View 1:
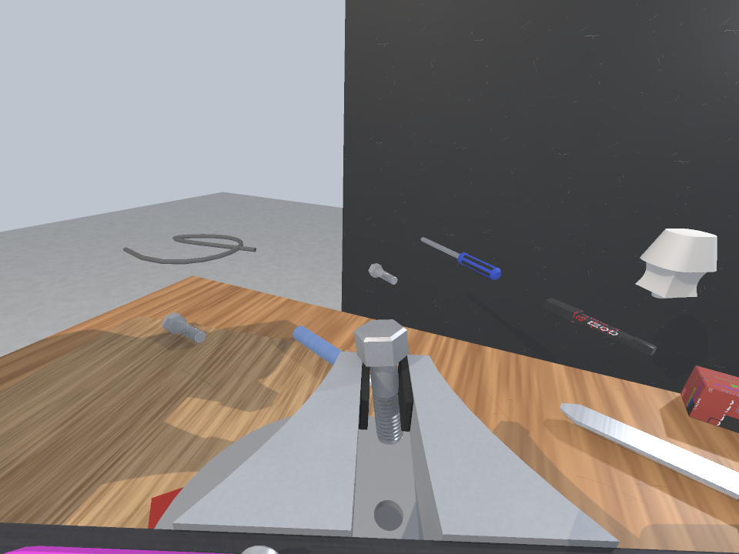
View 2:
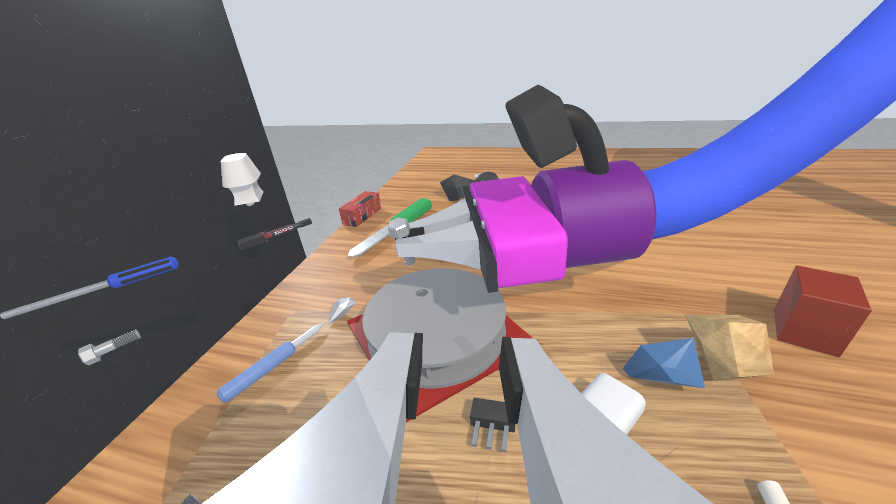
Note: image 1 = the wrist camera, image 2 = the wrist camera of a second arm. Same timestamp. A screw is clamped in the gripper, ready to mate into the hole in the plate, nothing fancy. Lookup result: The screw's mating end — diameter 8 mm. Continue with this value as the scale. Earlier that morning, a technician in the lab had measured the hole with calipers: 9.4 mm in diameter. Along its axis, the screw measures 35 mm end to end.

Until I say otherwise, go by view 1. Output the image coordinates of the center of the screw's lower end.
(390, 435)
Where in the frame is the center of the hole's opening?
(388, 514)
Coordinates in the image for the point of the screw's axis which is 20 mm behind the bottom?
(384, 376)
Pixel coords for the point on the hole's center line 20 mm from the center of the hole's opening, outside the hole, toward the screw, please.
(393, 472)
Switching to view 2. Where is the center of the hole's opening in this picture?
(421, 292)
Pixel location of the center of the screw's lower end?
(410, 261)
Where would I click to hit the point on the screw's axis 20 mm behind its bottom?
(403, 240)
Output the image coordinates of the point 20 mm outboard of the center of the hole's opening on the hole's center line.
(418, 271)
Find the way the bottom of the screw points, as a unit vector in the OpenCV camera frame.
[0.18, 0.74, 0.64]
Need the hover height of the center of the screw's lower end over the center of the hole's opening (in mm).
30
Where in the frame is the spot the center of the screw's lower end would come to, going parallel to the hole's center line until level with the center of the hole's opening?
(415, 294)
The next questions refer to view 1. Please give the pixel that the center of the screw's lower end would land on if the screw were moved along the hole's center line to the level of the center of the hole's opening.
(383, 499)
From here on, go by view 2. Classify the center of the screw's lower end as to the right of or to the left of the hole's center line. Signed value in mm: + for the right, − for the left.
-5
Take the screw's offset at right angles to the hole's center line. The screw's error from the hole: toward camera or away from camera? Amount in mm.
Toward camera, 1 mm.
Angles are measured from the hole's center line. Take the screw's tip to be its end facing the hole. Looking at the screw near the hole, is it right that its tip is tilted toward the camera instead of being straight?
No
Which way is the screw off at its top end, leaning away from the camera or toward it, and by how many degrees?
Toward the camera, 8°
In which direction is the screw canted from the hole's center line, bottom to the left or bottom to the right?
Right
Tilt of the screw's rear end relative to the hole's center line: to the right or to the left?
Left
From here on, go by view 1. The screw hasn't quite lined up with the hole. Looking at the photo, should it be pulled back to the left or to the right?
It should be pulled back to the right.
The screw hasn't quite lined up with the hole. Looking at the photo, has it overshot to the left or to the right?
It has overshot to the left.
